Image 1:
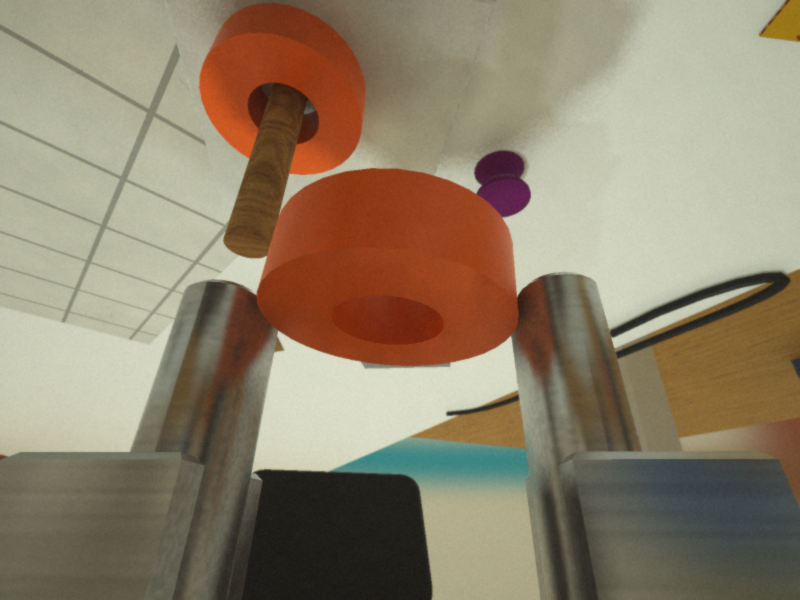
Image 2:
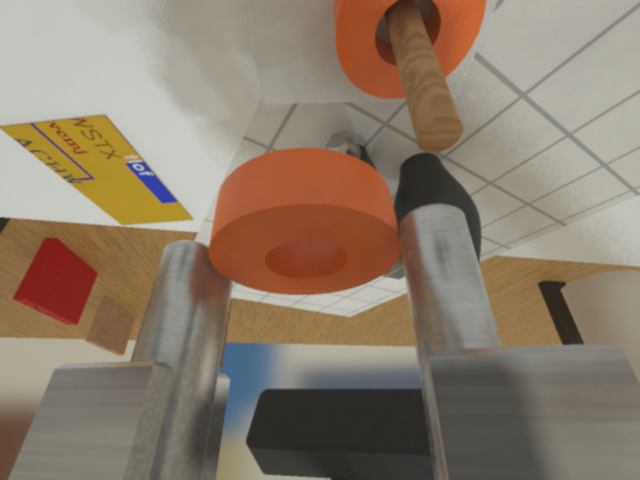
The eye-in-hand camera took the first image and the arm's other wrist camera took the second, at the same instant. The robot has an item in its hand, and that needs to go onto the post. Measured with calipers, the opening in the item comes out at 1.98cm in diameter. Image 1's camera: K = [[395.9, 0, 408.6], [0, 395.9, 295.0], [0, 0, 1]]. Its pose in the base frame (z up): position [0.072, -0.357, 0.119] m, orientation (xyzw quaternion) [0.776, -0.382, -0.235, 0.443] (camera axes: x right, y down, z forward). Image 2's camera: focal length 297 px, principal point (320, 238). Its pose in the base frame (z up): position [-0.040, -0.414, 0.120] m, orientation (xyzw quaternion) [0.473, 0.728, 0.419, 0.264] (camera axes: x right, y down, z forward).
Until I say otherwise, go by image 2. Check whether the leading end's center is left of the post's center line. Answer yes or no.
yes

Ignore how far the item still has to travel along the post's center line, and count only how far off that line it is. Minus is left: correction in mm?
34 mm

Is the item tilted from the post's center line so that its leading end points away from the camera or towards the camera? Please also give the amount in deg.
0°

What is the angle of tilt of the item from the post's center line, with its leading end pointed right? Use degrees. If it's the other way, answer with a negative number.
-2

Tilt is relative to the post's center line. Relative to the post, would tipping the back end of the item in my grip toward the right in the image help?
No

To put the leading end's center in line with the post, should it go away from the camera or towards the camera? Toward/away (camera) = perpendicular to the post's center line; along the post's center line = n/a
towards

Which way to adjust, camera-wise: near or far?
Near.
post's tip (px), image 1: (247, 245)
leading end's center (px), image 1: (394, 255)
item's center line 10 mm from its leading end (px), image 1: (390, 300)
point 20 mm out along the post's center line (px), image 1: (224, 325)
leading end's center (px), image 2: (305, 212)
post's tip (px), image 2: (439, 135)
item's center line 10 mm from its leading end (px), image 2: (306, 245)
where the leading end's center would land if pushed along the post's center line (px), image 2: (306, 186)
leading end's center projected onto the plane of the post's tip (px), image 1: (396, 219)
